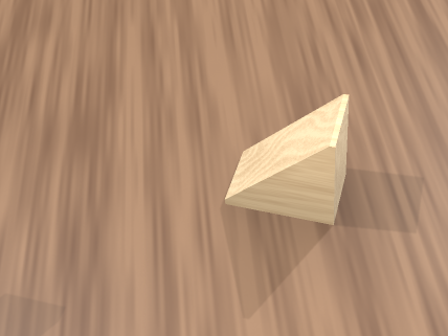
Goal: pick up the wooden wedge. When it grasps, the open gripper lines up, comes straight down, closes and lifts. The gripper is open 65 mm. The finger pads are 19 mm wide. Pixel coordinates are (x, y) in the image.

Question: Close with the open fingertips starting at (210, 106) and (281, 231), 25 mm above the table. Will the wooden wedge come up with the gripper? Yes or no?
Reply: No
